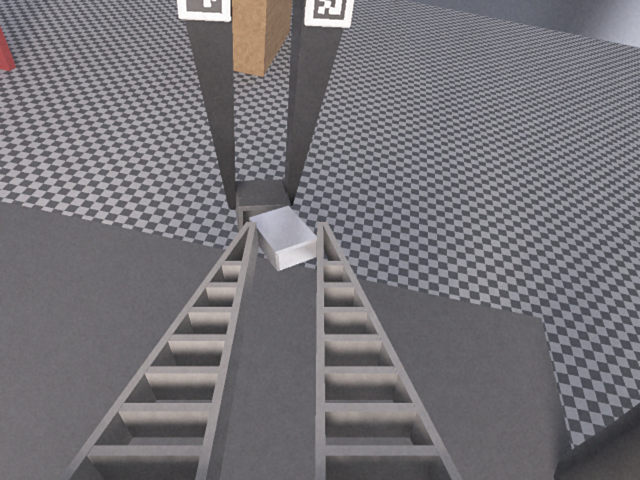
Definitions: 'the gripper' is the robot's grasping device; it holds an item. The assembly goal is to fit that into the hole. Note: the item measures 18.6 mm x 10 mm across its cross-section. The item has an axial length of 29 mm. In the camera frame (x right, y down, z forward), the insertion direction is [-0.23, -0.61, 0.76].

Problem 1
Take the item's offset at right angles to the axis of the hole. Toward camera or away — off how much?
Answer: 7 mm toward the camera.
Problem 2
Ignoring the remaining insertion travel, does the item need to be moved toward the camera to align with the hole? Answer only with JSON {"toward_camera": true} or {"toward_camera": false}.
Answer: {"toward_camera": false}
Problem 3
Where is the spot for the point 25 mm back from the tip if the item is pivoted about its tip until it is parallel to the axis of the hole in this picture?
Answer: x=277, y=255
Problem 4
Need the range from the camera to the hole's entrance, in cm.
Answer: 20.8 cm
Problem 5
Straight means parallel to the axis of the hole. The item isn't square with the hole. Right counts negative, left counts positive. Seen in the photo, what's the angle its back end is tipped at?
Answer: -16°
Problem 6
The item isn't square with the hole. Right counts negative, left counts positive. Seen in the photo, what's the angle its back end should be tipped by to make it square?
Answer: 16°
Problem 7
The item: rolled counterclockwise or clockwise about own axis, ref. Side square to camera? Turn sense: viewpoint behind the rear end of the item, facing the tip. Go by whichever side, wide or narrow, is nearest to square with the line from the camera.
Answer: Clockwise
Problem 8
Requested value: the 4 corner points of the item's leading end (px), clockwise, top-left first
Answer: x=250, y=217, x=285, y=207, x=286, y=221, x=252, y=232
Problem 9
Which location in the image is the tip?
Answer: x=269, y=219
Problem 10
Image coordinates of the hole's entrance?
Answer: x=264, y=220
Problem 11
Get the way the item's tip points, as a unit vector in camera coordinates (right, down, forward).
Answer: [-0.49, -0.53, 0.69]
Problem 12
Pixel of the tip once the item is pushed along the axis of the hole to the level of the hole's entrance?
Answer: x=266, y=206
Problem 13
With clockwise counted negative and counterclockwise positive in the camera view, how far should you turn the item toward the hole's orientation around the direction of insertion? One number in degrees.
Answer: -5°
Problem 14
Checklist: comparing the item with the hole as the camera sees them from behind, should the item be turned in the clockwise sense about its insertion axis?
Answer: Yes
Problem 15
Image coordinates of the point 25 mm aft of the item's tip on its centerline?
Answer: x=294, y=250
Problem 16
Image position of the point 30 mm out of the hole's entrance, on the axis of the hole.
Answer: x=273, y=260
